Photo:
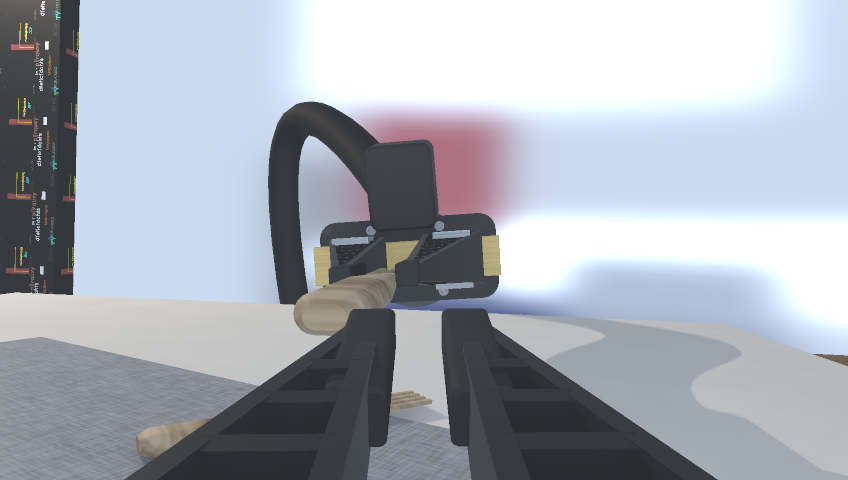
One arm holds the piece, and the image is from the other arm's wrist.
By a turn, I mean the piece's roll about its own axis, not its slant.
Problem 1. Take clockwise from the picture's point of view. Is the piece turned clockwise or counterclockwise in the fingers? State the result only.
clockwise
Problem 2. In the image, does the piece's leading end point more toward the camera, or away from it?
toward
